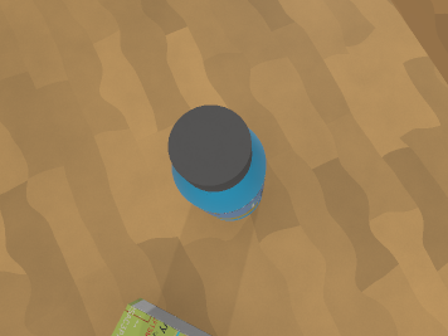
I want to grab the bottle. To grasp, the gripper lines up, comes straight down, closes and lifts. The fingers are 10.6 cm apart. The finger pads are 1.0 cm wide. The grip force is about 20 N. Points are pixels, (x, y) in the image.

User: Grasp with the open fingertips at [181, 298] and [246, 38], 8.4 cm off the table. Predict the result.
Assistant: It's held firmly, and lifts cleanly.
